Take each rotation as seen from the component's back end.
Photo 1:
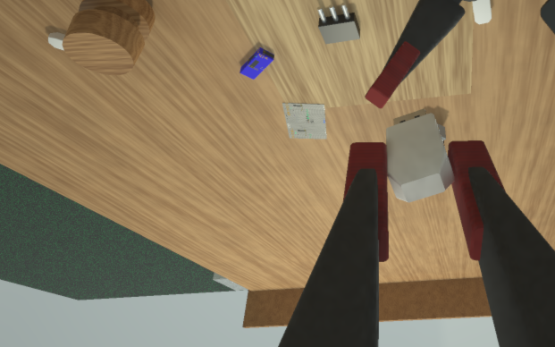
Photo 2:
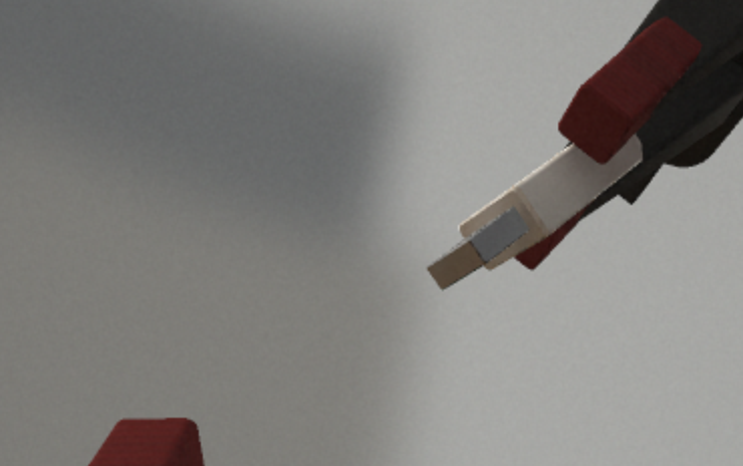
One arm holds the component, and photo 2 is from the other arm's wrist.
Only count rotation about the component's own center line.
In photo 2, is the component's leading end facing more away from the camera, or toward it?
toward
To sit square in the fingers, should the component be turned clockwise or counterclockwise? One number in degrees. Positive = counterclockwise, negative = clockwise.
-19.0
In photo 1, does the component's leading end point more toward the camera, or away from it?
away
